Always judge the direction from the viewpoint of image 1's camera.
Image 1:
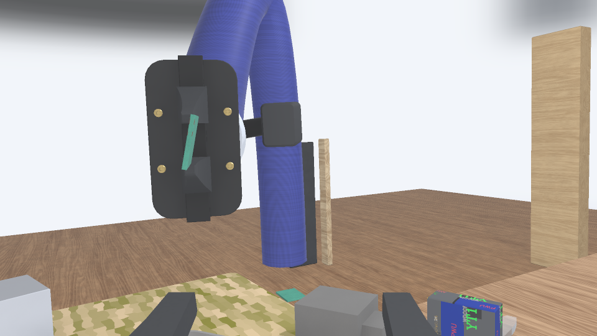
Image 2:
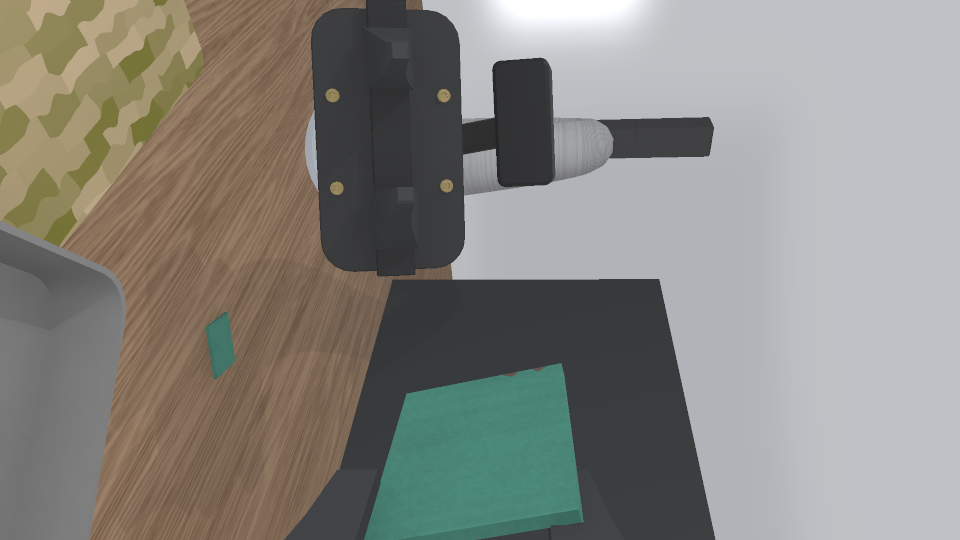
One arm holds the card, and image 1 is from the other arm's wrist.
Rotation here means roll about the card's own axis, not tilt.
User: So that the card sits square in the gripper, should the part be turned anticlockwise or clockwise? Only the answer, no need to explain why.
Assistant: anticlockwise
